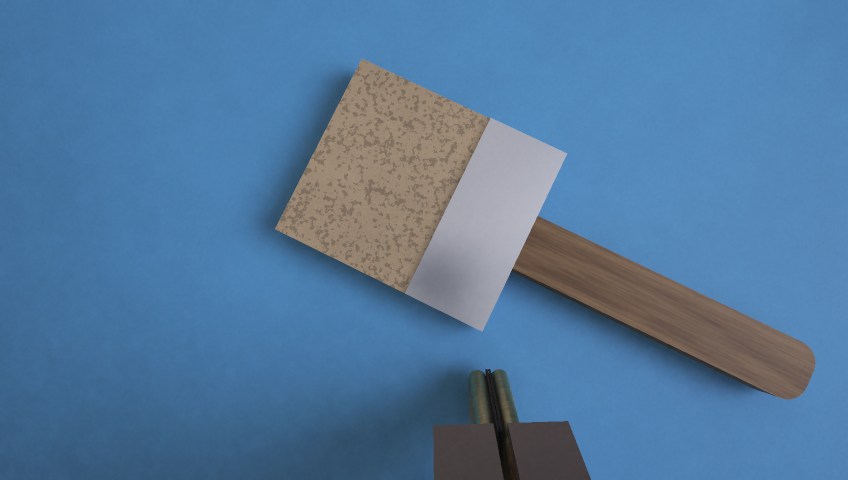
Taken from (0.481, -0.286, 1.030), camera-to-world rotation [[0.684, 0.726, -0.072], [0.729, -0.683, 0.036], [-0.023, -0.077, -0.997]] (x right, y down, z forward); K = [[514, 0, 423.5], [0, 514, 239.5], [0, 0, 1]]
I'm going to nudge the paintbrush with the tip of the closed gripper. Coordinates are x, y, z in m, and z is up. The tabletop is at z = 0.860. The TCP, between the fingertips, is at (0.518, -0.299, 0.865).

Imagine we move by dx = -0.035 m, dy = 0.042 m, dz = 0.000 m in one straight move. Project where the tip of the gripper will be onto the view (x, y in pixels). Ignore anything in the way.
(506, 222)

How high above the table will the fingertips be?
0.005 m

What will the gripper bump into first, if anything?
The paintbrush
